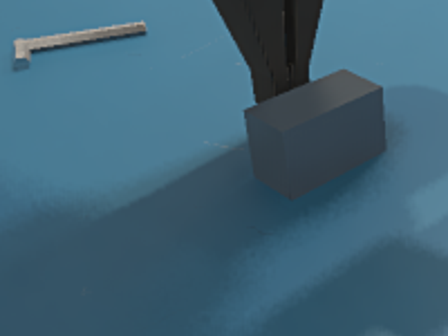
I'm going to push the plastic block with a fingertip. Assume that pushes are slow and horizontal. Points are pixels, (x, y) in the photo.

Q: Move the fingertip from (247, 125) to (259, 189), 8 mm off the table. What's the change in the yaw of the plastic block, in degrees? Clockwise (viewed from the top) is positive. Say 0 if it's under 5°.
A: -43
